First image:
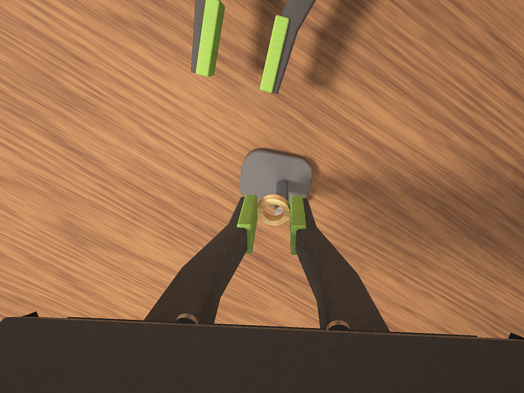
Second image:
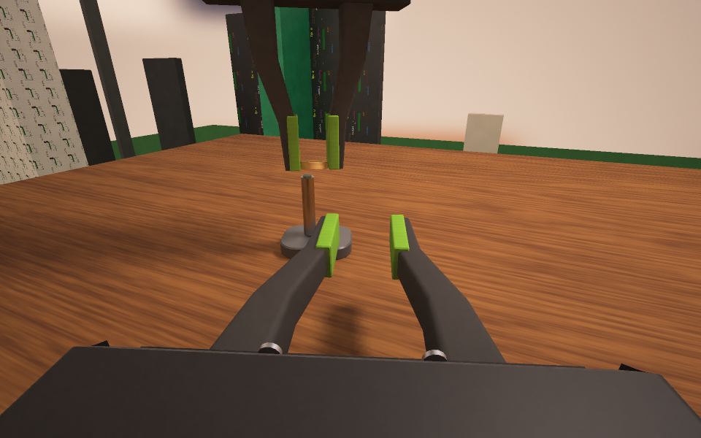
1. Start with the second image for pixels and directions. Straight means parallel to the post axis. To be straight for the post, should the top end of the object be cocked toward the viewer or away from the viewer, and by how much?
Toward the viewer, 9°

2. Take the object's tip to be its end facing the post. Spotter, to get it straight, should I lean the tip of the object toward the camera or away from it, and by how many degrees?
Away from the camera, 9°

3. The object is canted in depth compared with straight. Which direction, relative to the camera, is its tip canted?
Toward the camera

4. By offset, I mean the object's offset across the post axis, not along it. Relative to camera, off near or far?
Near

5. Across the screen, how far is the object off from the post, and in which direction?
4 mm to the right
